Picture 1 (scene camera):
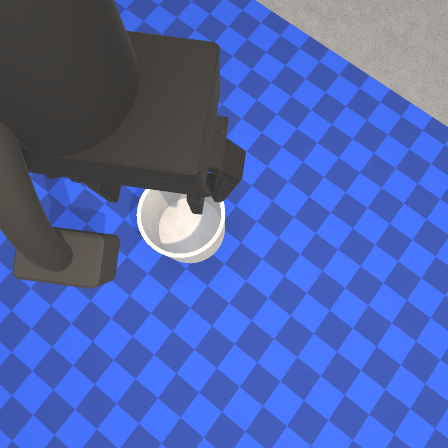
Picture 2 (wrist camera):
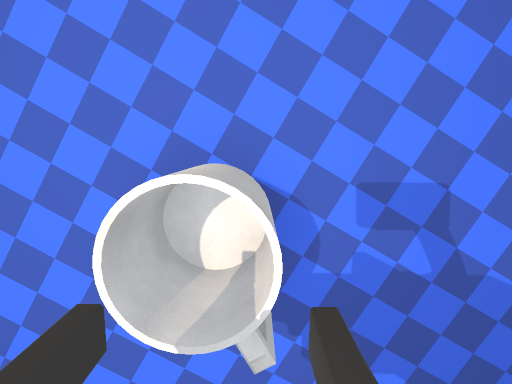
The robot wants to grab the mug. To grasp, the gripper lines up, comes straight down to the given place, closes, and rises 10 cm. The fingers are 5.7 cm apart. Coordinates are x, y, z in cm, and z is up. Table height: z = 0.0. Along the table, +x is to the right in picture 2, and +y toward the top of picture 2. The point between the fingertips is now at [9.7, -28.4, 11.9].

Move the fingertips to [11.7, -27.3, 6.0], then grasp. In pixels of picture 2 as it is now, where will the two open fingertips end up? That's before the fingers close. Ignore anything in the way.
[209, 231] and [328, 233]

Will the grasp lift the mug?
Yes

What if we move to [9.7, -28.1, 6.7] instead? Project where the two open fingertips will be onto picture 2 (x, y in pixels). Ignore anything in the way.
[164, 252] and [288, 254]
